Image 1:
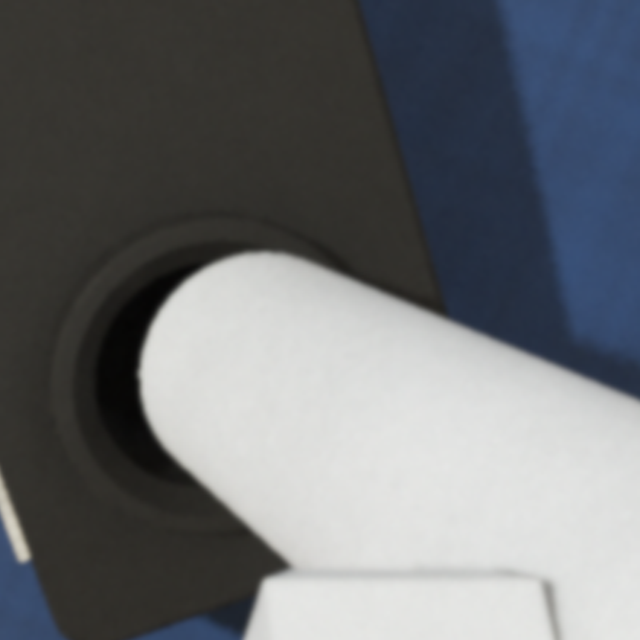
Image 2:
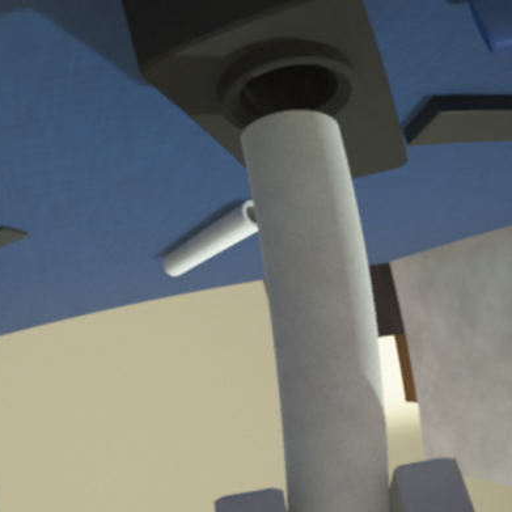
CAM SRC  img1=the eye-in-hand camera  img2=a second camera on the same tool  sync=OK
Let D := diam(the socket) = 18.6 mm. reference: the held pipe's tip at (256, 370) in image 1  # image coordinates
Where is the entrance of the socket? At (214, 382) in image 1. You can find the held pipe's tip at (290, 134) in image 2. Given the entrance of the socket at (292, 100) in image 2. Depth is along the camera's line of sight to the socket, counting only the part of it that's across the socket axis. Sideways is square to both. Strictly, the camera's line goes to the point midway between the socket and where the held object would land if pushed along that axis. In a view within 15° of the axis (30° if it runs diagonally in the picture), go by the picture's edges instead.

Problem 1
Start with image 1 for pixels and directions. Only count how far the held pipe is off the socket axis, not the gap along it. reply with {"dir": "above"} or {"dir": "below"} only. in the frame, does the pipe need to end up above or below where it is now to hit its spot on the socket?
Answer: {"dir": "below"}

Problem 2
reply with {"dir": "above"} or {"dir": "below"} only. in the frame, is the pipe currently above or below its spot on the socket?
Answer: {"dir": "above"}

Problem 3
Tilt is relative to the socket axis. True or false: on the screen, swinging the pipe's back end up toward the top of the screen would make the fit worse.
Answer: True

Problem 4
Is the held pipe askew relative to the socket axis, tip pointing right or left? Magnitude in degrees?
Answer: left, 4°

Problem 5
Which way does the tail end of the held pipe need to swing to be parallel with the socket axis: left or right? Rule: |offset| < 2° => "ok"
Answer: left
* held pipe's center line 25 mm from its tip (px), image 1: (370, 444)
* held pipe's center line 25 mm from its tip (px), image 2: (315, 263)
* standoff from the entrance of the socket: 6.0 mm
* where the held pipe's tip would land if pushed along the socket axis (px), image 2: (281, 108)
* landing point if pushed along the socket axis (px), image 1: (239, 353)
